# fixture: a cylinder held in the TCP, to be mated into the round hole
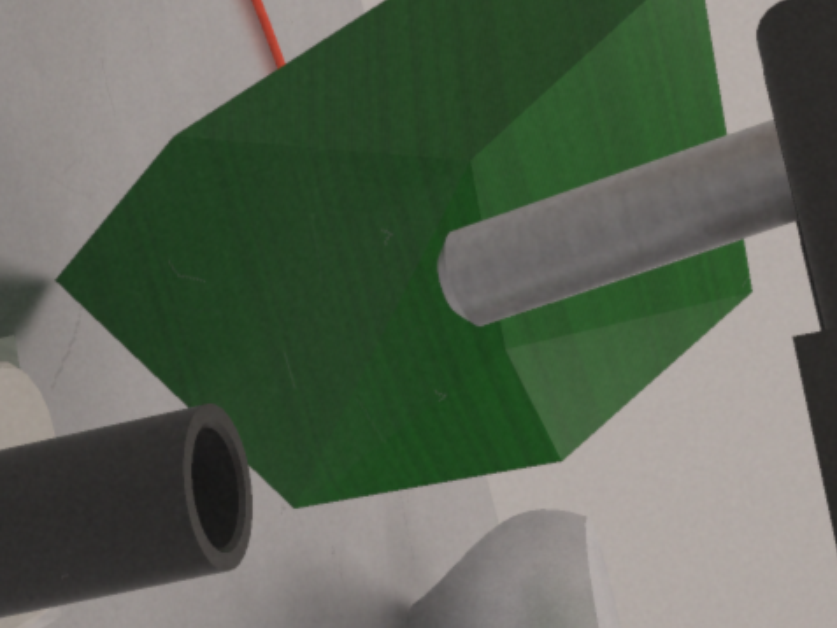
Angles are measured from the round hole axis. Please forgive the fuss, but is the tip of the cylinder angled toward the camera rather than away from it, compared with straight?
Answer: No
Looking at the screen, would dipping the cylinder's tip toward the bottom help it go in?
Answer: No
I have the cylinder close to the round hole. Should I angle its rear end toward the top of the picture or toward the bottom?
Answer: Bottom
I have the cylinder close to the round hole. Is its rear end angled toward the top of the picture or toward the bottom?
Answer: Top
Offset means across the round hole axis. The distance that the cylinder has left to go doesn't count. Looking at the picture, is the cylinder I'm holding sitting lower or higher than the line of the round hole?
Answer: higher
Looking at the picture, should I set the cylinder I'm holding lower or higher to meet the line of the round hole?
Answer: lower
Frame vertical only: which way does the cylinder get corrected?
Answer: Toward the bottom
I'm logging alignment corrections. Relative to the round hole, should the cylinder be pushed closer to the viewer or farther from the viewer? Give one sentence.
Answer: It should be pushed closer to the viewer.
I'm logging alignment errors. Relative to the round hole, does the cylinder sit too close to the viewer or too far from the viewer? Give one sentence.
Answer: It sits too far from the viewer.
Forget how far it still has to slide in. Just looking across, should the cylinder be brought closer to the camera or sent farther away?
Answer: closer
